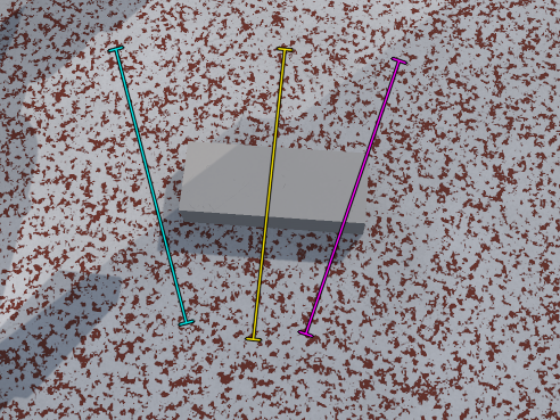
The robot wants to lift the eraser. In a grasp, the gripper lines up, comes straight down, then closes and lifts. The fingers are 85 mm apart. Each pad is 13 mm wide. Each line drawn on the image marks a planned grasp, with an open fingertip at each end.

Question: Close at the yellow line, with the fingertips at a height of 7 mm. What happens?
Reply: It's held firmly, and lifts cleanly.
